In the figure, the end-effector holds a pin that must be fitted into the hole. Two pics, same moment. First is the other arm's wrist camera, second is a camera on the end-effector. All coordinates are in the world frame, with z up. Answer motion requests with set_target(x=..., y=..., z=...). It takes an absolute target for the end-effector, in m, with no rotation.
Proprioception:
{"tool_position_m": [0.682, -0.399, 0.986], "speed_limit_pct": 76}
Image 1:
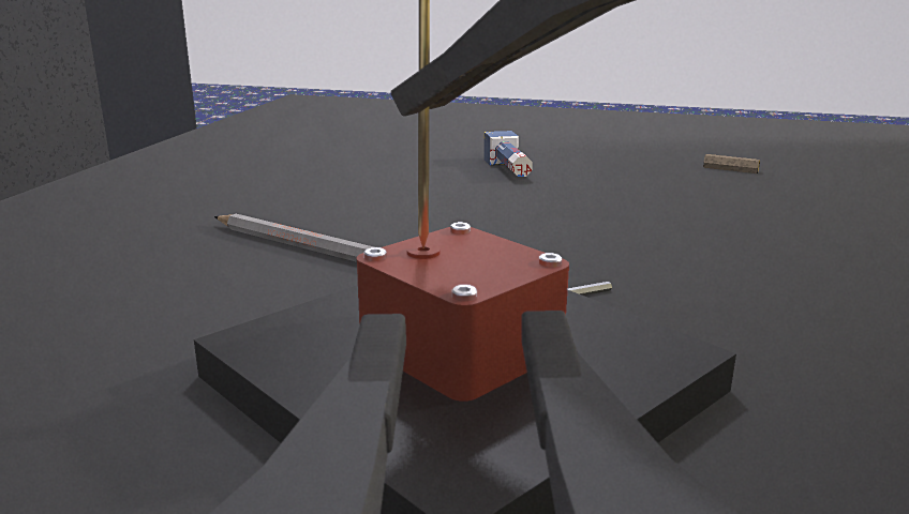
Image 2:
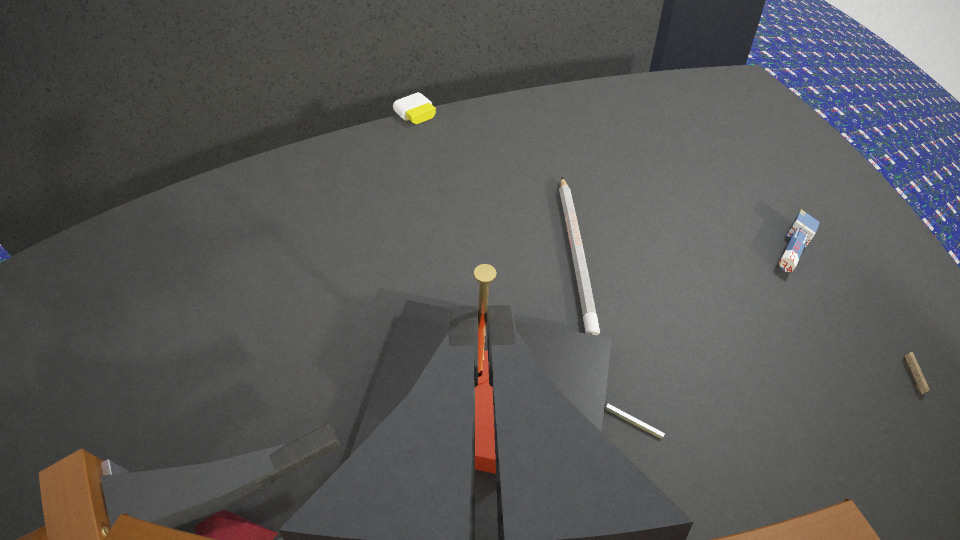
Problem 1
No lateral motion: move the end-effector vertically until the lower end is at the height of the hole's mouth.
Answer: set_target(x=0.682, y=-0.399, z=0.986)
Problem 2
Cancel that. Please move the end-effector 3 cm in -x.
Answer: set_target(x=0.652, y=-0.399, z=0.986)
